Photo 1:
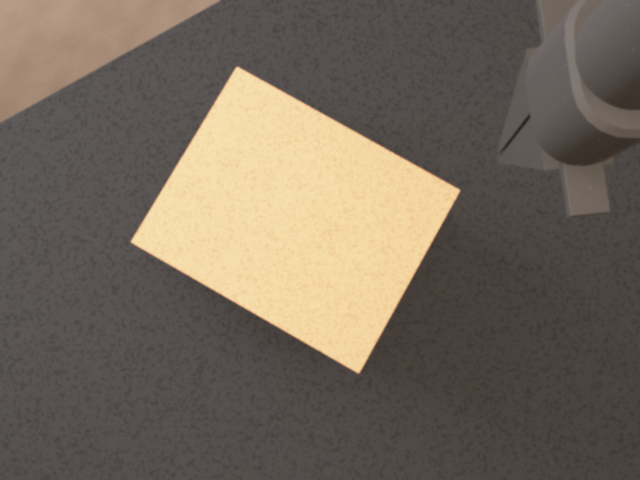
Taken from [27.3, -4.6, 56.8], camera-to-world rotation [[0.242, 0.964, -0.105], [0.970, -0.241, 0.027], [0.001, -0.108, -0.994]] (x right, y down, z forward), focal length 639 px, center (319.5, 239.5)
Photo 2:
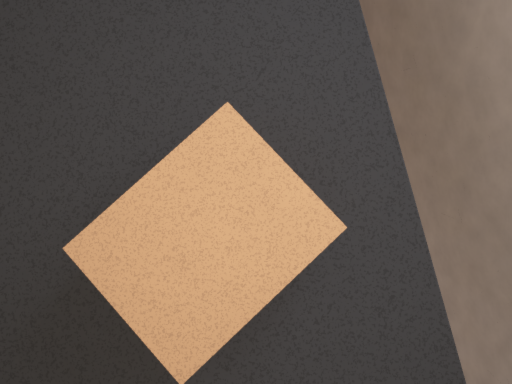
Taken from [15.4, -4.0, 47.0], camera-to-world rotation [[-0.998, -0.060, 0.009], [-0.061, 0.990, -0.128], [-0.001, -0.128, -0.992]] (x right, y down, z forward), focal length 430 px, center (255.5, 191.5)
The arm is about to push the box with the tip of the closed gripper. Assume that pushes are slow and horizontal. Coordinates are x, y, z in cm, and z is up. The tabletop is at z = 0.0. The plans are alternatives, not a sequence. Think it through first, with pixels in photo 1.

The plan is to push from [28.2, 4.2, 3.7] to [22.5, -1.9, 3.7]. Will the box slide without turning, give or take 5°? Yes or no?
Center of mass: [298, 223]
Path: [424, 294] to [336, 245]
Looking along the push, its line passes 0.1 cm right of the center of mass.
That leaves almost no lever to turn it.
Answer: Yes

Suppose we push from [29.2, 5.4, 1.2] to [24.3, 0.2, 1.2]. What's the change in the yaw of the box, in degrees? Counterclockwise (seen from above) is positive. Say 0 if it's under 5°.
Center of mass: [298, 223]
Path: [436, 302] to [363, 262]
Looking along the push, its line passes 0.2 cm right of the center of mass.
That leaves almost no lever to turn it.
Answer: 0

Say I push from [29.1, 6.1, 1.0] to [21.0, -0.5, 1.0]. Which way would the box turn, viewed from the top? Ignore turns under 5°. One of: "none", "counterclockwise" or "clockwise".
Center of mass: [298, 223]
Path: [443, 300] to [346, 228]
Looking along the push, its line passes 2.5 cm right of the center of mass.
Pushing on the right turns it counterclockwise.
Answer: counterclockwise

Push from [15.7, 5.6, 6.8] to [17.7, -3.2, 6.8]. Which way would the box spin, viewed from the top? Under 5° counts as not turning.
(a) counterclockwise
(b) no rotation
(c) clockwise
Center of mass: [298, 223]
Path: [407, 137] to [306, 187]
Looking along the push, its line passes 2.0 cm right of the center of mass.
Pushing on the right turns it counterclockwise.
Answer: a

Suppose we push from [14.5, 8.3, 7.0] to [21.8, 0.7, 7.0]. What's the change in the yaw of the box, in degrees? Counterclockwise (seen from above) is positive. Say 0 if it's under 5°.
Center of mass: [298, 223]
Path: [436, 114] to [367, 224]
Looking along the push, its line passes 5.0 cm left of the center of mass.
Pushing on the left turns it clockwise.
Answer: -20
